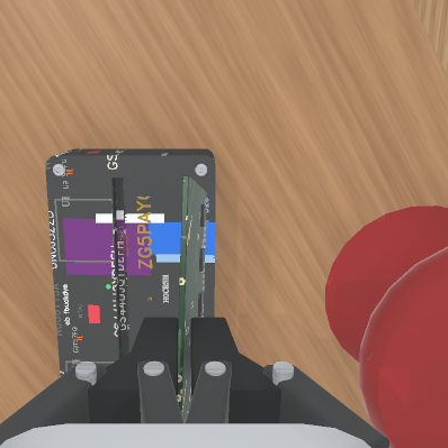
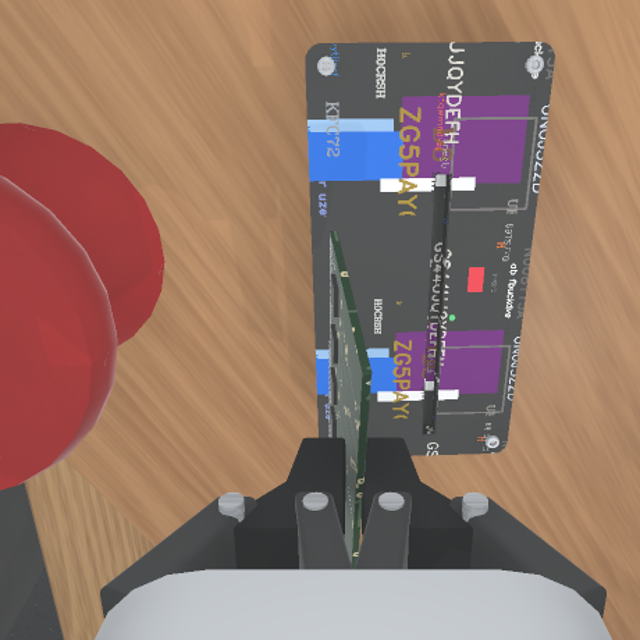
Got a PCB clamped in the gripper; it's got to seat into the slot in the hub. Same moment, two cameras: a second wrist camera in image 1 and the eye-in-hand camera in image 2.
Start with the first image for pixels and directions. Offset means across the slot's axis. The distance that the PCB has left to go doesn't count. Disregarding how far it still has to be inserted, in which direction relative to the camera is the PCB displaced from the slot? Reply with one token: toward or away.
toward
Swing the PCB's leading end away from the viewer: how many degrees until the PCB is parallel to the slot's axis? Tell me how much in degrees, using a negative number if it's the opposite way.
-14.3
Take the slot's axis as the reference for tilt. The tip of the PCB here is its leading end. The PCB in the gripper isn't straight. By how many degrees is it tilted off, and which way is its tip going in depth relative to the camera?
14.3°, tip away from the camera
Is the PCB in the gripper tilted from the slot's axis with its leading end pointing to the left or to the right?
right
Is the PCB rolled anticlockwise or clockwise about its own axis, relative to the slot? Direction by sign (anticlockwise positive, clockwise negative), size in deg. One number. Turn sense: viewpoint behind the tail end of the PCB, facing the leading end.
-0.4
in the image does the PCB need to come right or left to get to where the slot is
left
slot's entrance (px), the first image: (121, 286)
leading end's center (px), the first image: (201, 317)
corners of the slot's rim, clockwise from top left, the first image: (112, 178), (122, 178), (129, 384), (120, 383)
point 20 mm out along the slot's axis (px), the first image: (112, 306)
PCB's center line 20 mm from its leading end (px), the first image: (193, 328)
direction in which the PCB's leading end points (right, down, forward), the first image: [0.15, 0.06, 0.99]
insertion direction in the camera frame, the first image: [0.04, -0.22, 0.97]
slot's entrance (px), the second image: (435, 317)
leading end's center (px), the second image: (332, 368)
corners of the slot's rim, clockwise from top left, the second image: (436, 175), (450, 174), (434, 434), (422, 434)
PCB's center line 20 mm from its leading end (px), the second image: (342, 428)
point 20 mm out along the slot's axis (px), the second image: (447, 347)
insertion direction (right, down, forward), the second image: [-0.04, -0.40, 0.91]
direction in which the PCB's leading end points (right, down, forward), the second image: [-0.15, -0.64, 0.76]
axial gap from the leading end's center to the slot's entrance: 29 mm
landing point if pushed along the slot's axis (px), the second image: (331, 321)
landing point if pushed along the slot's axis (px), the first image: (201, 285)
